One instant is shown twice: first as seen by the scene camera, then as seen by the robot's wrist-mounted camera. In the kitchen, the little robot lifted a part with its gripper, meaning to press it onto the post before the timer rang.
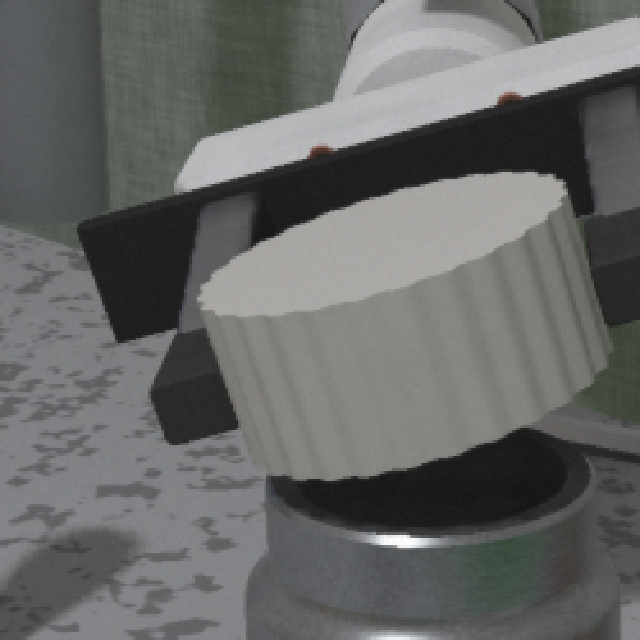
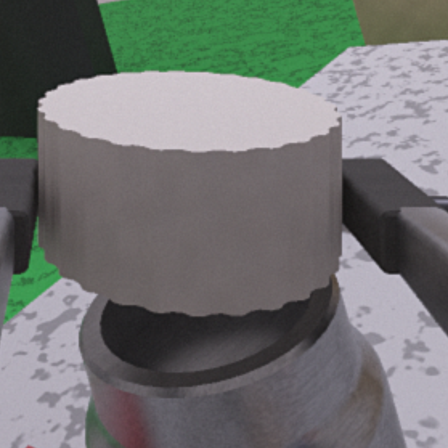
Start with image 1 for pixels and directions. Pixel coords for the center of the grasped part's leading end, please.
(430, 395)

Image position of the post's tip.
(431, 472)

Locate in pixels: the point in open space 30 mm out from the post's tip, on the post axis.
(428, 265)

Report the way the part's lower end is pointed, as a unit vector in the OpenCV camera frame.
[0.27, 0.92, 0.28]

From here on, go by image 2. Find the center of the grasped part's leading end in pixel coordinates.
(185, 233)

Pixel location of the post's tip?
(203, 297)

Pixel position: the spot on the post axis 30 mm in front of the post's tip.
(157, 132)

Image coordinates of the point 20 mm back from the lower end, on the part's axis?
(185, 119)

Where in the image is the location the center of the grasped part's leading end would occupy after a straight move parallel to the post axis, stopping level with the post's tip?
(203, 297)

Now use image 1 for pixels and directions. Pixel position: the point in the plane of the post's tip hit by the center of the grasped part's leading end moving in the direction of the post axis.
(431, 473)

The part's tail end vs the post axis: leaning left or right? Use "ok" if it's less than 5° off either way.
Left

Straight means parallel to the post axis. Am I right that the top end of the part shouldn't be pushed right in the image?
No

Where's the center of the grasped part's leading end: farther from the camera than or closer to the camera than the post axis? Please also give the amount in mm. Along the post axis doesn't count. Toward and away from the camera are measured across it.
Closer, 0.2 mm
